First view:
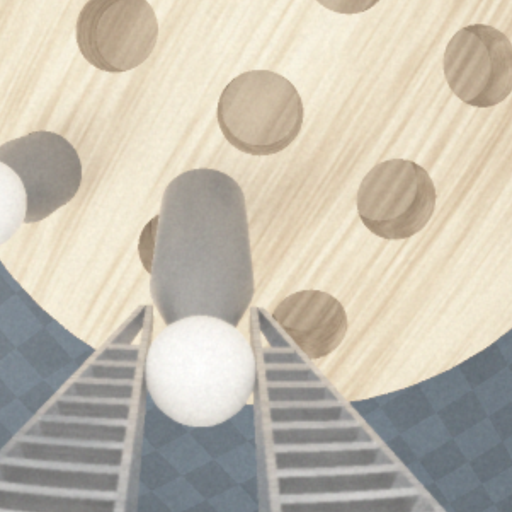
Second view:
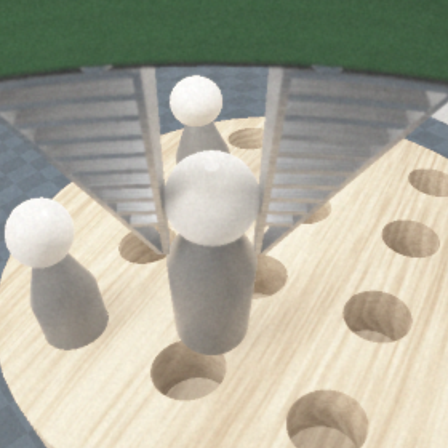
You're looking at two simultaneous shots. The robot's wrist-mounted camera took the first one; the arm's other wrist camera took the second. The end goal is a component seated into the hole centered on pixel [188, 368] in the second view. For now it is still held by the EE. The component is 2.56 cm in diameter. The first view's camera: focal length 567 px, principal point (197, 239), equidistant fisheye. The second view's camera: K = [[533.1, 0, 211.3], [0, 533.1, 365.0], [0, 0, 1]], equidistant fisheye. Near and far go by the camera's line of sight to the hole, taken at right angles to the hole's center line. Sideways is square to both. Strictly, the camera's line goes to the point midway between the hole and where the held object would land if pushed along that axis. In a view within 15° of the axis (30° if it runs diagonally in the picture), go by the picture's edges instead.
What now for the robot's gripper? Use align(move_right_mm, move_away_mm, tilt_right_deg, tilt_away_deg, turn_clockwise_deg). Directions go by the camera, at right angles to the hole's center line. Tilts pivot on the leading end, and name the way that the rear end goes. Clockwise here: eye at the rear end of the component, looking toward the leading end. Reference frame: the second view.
align(-10.6, -14.6, -3, 17, 0)
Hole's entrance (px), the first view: (177, 249)
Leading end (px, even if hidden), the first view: (203, 205)
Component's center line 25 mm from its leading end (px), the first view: (202, 253)
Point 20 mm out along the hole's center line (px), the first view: (168, 271)
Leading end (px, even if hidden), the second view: (211, 321)
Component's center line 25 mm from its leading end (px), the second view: (211, 285)
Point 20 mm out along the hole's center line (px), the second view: (180, 329)
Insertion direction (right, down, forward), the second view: [0.09, 0.61, 0.79]
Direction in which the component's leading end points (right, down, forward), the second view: [0.00, 0.36, 0.93]
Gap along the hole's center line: 5 mm
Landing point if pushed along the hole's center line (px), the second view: (213, 331)
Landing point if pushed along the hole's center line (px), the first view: (204, 201)
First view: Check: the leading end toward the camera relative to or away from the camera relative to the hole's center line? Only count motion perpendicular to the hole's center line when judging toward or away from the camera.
Toward
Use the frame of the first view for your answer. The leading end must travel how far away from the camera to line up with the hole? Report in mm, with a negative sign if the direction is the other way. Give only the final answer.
18
